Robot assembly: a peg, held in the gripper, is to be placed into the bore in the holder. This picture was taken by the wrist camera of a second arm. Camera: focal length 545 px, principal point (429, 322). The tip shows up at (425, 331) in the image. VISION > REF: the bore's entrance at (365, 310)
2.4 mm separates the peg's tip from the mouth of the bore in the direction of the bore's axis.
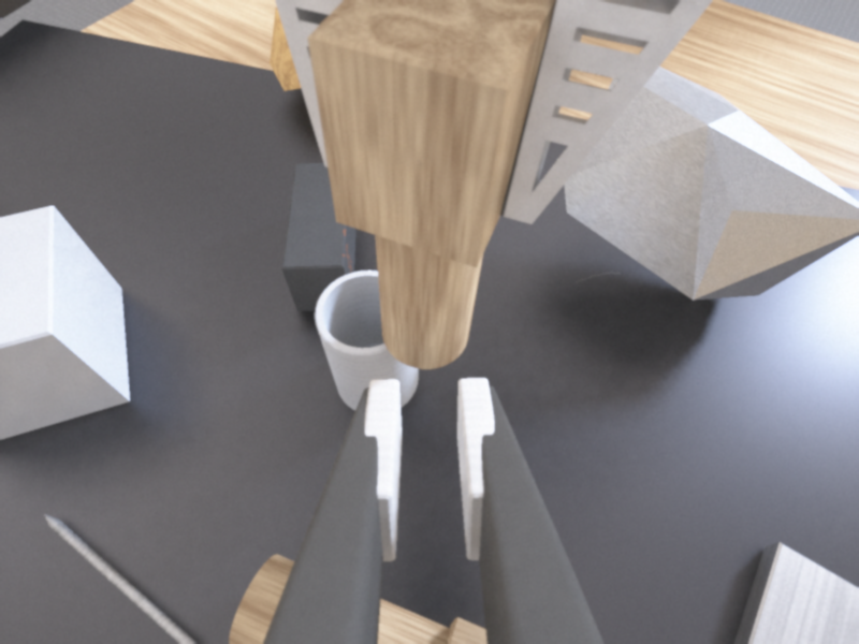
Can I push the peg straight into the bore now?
No. Shift the peg 1.4 cm to the left and 0.9 cm further from the camera. Then push it straight in.

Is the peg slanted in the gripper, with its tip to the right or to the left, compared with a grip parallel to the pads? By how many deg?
left, 1°
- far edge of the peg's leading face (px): (421, 296)
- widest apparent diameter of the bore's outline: 87 px
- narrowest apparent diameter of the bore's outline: 72 px
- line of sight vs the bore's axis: 33°
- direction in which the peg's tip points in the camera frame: [-0.03, 0.54, 0.84]
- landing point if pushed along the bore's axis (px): (425, 336)
